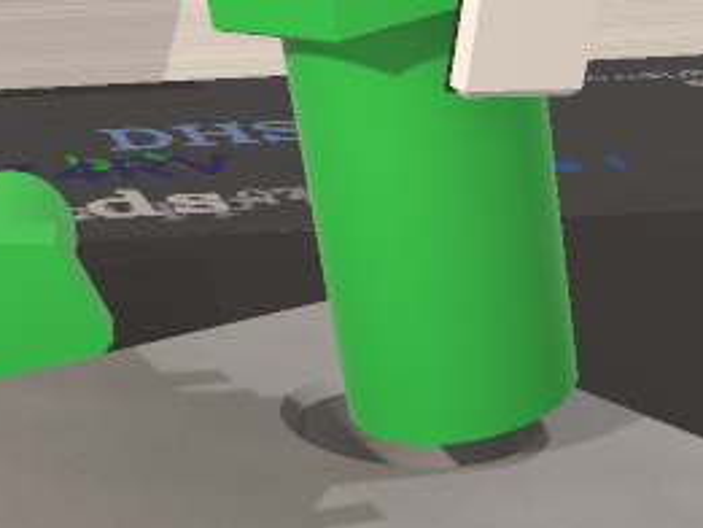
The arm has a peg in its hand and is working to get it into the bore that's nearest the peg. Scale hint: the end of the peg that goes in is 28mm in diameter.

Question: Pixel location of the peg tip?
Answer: (460, 389)
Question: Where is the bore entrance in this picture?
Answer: (409, 416)
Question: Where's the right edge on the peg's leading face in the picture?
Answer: (577, 374)
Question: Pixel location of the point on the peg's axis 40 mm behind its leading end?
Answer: (415, 79)
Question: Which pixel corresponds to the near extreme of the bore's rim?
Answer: (403, 459)
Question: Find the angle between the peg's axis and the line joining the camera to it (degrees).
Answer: 63°
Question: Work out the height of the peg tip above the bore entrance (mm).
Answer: 4.6 mm
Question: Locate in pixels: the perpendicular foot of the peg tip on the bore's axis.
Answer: (412, 382)
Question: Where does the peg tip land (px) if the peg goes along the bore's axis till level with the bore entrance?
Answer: (456, 423)
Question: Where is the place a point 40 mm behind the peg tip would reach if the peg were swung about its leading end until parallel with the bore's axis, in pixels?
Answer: (499, 62)
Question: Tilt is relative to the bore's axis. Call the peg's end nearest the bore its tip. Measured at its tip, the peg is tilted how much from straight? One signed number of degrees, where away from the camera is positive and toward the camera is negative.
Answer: +6°
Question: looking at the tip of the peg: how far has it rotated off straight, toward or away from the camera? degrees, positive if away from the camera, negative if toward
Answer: +6°
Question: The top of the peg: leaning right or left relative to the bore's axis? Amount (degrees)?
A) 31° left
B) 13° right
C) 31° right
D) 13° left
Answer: D
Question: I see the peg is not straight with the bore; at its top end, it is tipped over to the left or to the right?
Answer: It is tipped to the left.
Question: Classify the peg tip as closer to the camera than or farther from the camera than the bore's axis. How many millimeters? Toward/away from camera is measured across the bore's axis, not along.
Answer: closer, 1.3 mm
